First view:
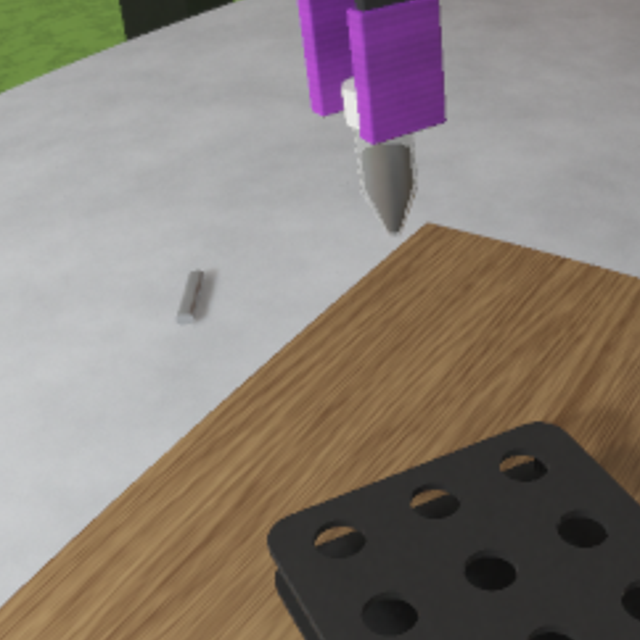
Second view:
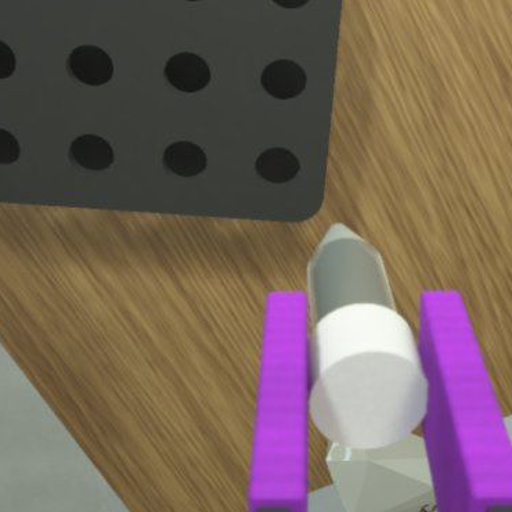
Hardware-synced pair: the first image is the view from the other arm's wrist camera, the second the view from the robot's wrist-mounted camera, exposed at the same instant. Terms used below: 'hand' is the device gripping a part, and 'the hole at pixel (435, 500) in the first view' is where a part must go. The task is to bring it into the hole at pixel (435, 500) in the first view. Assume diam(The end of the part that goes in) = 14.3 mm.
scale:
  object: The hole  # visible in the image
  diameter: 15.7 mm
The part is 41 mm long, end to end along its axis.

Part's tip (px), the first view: (394, 233)
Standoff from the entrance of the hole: 85.6 mm
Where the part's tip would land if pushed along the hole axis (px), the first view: (405, 476)
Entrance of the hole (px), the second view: (283, 81)
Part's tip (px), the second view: (337, 230)
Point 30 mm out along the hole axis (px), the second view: (279, 120)
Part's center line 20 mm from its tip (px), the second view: (350, 298)

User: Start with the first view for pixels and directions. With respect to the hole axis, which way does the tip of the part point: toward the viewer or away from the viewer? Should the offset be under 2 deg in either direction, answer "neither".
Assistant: Toward
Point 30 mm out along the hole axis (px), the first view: (434, 425)

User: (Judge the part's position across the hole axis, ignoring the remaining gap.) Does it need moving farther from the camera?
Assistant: No.
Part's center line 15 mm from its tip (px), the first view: (388, 180)
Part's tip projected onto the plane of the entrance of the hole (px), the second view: (326, 77)

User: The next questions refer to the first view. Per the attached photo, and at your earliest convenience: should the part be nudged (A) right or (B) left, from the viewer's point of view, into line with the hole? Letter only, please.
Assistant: A

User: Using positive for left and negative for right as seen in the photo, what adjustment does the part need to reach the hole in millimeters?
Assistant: -8.9 mm
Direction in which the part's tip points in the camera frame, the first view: [0.12, 0.76, 0.64]

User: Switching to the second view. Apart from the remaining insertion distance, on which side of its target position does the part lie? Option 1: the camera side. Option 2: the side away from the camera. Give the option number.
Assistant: 1

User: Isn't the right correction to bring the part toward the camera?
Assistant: No

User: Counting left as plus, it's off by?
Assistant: -14.2 mm
